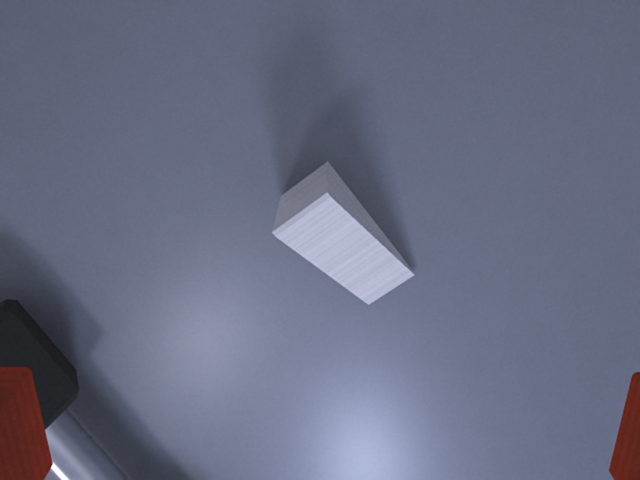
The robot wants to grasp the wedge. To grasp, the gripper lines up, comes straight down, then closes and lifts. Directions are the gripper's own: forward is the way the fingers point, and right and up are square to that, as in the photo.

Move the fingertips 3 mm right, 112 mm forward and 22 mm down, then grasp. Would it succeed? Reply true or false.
false
